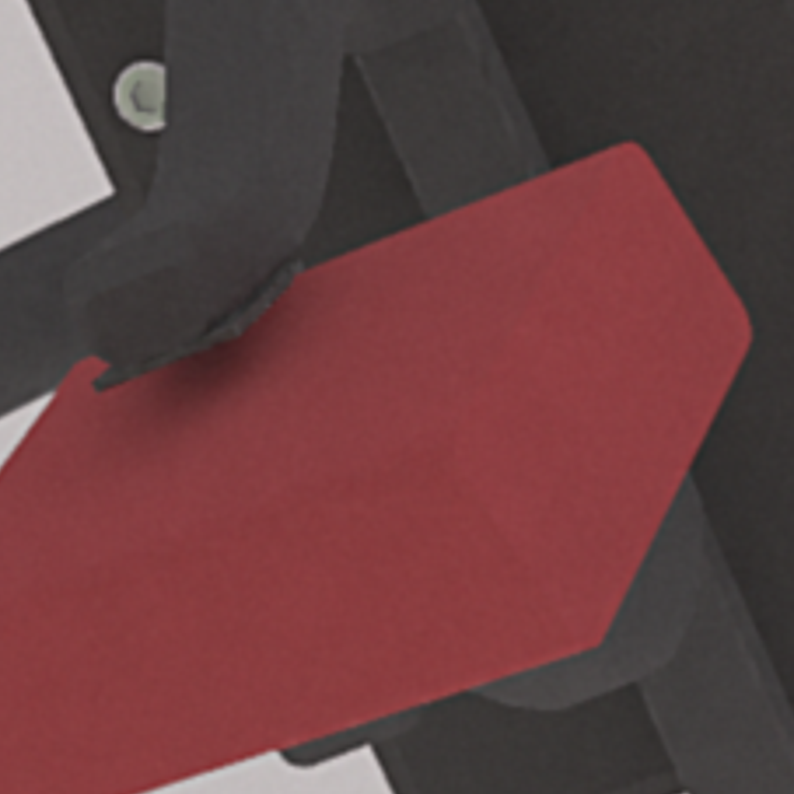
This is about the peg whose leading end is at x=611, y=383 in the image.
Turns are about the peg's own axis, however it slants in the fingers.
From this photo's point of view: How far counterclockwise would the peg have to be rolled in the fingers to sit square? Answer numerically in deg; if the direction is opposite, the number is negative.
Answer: -14
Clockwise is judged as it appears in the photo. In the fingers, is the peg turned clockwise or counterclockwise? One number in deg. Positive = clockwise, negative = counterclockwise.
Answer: -14
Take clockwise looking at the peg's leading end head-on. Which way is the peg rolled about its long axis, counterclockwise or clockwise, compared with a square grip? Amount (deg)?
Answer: 14° counterclockwise
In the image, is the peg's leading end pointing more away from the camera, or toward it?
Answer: Toward
